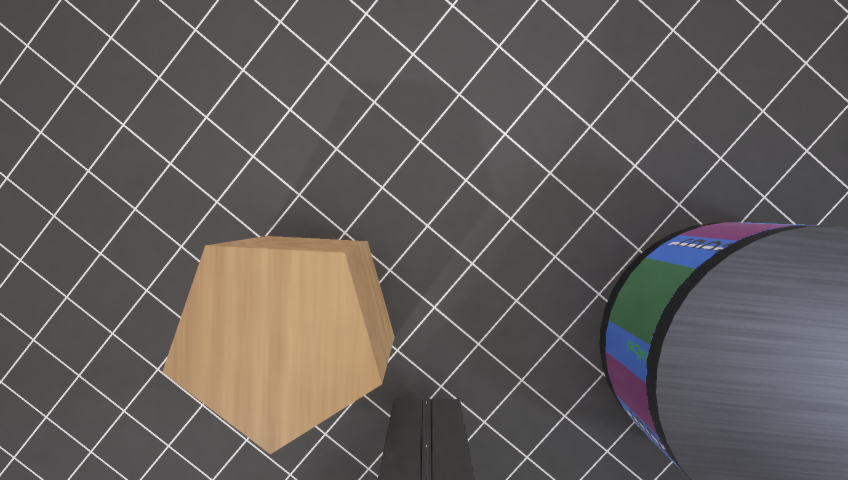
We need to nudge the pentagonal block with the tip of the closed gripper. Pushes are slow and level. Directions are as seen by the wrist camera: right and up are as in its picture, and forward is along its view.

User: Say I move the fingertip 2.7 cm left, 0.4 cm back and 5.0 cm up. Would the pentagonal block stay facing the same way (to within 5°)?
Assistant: No.
